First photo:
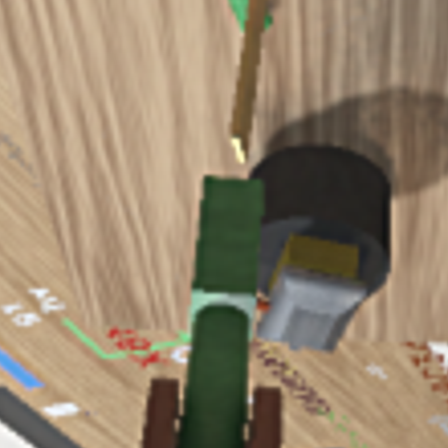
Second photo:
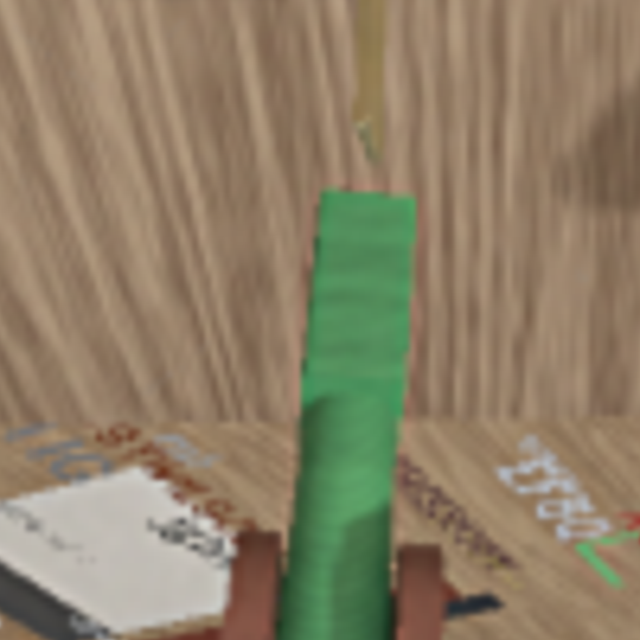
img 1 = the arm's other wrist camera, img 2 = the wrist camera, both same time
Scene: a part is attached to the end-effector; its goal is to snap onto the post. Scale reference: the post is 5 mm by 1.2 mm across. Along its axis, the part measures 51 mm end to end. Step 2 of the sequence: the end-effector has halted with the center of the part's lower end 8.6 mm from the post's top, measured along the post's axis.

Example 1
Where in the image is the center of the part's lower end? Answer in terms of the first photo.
[231, 204]
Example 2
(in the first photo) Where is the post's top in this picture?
[238, 149]
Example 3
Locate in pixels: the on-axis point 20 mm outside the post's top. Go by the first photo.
[220, 284]
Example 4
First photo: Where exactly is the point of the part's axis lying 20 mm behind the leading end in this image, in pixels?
[219, 354]
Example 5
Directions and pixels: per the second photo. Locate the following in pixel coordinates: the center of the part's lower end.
[365, 236]
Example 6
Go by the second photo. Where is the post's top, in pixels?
[367, 144]
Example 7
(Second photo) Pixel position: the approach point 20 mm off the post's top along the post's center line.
[360, 367]
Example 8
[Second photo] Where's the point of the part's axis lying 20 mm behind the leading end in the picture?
[345, 473]
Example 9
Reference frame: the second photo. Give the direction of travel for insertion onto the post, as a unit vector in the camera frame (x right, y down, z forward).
[0.04, -0.81, 0.58]
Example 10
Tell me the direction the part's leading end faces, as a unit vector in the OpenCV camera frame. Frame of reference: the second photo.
[0.08, -0.79, 0.61]
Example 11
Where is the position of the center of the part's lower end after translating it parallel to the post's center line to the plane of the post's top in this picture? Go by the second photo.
[367, 144]
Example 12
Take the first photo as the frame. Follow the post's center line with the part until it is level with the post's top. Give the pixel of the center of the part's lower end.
[238, 149]
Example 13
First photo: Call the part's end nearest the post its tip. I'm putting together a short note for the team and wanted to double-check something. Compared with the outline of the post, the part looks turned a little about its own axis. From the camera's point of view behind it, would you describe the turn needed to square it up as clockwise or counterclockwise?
Counterclockwise
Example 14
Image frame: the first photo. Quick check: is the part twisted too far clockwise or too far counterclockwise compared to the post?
clockwise
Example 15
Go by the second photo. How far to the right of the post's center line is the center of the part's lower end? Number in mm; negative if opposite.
0.0
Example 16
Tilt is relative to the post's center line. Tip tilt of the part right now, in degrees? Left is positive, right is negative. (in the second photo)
-2°
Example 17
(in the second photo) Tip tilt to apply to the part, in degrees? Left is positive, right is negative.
+2°
